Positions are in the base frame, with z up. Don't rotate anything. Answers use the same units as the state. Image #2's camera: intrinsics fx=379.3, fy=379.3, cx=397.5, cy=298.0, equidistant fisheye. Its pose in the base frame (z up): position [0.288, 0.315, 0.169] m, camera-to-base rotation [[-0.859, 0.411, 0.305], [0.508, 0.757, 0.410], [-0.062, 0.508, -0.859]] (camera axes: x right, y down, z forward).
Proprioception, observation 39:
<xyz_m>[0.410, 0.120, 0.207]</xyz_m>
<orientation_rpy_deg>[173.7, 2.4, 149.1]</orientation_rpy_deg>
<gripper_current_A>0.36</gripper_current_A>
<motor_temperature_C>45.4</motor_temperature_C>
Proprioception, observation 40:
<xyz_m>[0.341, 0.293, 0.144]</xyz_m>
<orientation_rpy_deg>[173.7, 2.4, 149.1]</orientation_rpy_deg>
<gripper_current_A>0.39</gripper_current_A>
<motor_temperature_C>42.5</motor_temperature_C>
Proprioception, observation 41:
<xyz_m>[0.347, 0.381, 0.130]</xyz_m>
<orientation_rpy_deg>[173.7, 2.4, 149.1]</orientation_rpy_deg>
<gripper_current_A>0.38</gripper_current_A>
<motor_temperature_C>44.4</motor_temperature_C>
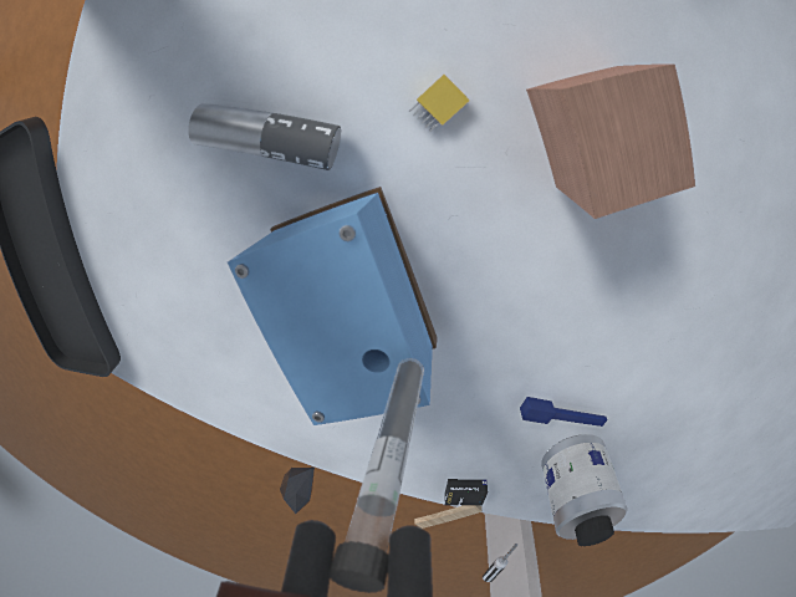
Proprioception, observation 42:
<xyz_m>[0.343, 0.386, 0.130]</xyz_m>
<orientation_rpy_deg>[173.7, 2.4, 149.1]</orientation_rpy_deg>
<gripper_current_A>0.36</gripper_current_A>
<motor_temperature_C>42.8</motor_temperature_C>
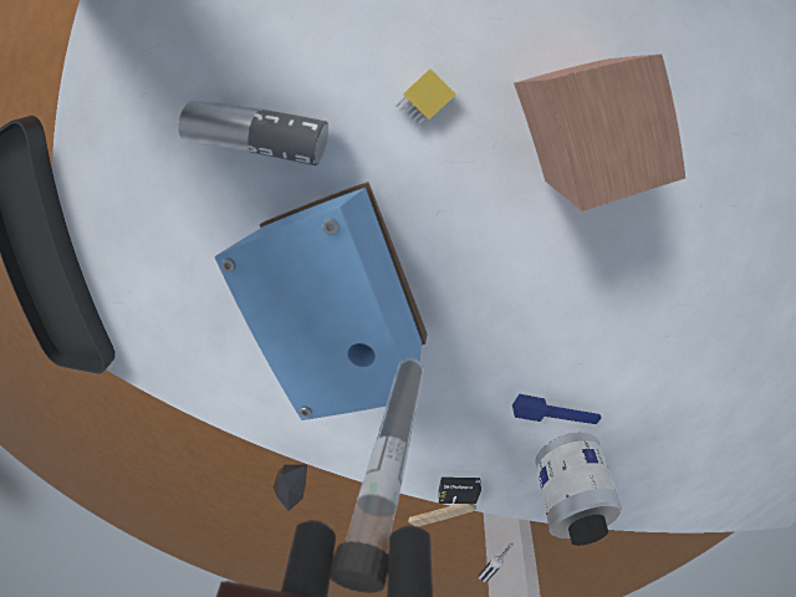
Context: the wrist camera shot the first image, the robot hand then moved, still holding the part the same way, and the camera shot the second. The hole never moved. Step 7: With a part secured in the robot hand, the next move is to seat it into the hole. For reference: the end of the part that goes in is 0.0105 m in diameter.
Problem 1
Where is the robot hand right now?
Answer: [0.343, 0.386, 0.130]
